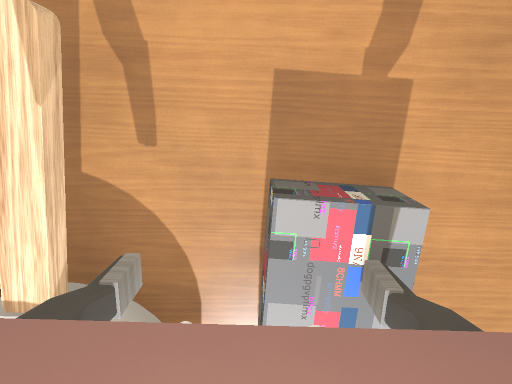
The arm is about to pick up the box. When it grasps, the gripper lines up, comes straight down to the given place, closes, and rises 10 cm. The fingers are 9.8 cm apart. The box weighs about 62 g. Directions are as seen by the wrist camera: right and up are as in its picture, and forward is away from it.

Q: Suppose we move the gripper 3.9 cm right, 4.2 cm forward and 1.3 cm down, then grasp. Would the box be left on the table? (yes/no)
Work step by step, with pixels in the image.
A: Open fingertips: [236, 273] and [405, 278]
Their height above the table: 0.5 cm
Way in: clear.
The fingers overlap it by 3.6 cm from their tips.
Width at the pads: 6.7 cm
Once gripped, the pads press on it head-on.
Weight: about 62 g
Center of mass: [328, 276], 0.9 cm horizontally from the middle of where it's gripped
The pads can hold that.
Answer: no

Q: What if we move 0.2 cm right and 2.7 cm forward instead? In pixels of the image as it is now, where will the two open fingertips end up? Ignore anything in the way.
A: [164, 257] and [349, 262]

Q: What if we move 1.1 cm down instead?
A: [141, 294] and [362, 301]

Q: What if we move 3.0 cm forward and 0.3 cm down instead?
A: [162, 261] and [343, 266]

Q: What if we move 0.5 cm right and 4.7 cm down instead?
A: [153, 375] and [374, 381]

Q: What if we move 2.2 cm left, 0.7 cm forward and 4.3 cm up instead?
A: [101, 173] and [311, 179]
